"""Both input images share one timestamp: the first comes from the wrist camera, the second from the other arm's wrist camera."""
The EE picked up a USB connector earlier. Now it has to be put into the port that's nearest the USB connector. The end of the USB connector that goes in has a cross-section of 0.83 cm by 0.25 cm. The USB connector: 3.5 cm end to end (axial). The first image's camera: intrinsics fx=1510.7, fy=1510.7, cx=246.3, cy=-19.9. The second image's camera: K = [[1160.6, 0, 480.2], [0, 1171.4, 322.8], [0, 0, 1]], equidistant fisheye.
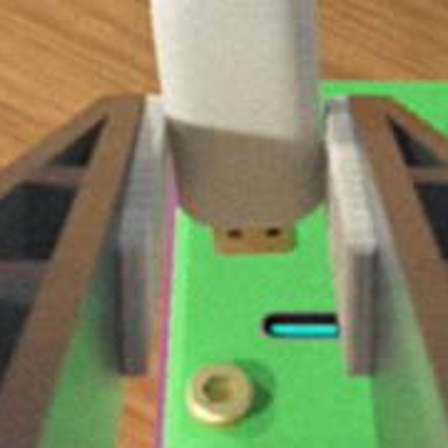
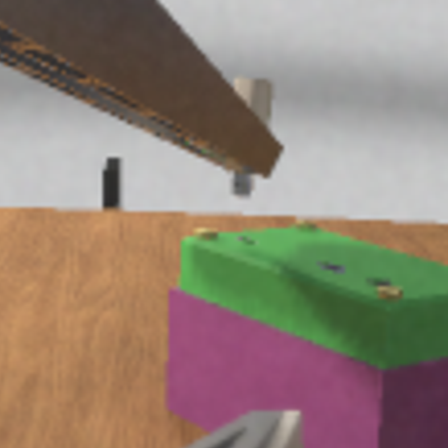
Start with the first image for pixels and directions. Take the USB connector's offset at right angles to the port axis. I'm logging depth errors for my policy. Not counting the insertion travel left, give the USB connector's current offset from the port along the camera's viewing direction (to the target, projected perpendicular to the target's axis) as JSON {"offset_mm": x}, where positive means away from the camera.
{"offset_mm": 0.7}

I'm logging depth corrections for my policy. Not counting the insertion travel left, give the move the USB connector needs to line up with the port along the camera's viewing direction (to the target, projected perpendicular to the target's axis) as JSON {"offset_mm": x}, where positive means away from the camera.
{"offset_mm": -0.7}

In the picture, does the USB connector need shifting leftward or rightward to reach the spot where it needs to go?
It needs shifting rightward.

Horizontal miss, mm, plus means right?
-4.9 mm

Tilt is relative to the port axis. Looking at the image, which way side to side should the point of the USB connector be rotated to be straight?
Left

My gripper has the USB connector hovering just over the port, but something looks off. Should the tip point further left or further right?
Further left.

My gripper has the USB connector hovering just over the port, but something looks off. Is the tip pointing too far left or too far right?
Too far right.

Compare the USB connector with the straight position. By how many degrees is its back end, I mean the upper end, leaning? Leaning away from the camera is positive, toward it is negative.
+6°

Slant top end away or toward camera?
toward
